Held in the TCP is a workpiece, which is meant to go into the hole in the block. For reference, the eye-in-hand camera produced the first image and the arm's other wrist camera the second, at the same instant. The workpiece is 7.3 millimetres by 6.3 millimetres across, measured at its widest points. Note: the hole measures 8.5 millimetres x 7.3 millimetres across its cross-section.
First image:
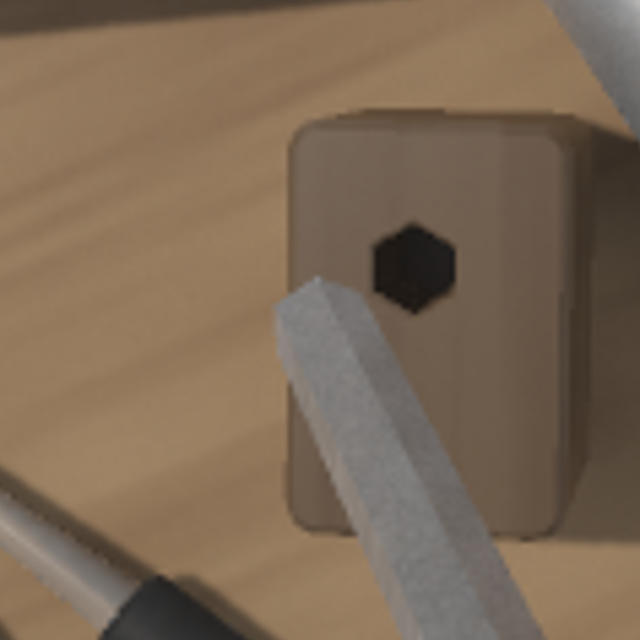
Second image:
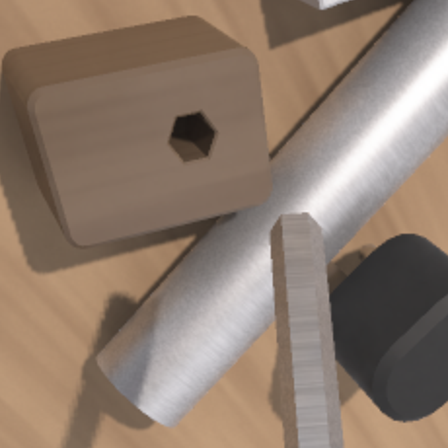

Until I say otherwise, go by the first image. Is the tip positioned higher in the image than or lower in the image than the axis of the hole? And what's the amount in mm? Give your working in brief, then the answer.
Tip at [318, 322], hole at [413, 270]
Gap along the axis ≈ 42.9 mm
Pushed straight in, it lands at [413, 257]
Its miss has a component of 12.4 px up in the image
Scale that way ≈ 10.84 px/mm
Offset = 12.4 / 10.84 = 1.1 mm
Answer: higher, 1.1 mm
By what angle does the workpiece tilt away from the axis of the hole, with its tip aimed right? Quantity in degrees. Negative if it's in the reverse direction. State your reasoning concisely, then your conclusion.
Tip at [318, 322]
30 mm back along its center line: [428, 549]
If it were straight, that would be at [213, 393]
The difference has a component of 198.0 px right
At about 16.93 px/mm, that's 198.0 / 16.93 = 11.7 mm
Its tail end leans asin(11.7 / 30) = 23° that way, so its tip points left
Answer: -23
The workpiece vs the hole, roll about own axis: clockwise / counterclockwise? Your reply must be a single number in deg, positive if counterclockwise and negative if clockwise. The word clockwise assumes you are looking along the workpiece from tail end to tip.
3
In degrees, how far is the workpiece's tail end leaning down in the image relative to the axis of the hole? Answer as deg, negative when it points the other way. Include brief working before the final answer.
Tip at [318, 322]
30 mm back along its center line: [428, 549]
If it were straight, that would be at [213, 393]
The difference has a component of 169.2 px down in the image
At about 16.75 px/mm, that's 169.2 / 16.75 = 10.1 mm
Its tail end leans asin(10.1 / 30) = 20° that way, so its tip points up in the image
Answer: 20
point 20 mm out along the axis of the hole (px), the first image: [375, 297]
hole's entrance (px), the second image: [193, 138]
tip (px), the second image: [295, 230]
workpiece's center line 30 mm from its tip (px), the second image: [311, 420]
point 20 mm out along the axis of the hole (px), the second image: [232, 177]
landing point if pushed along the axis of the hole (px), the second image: [199, 136]
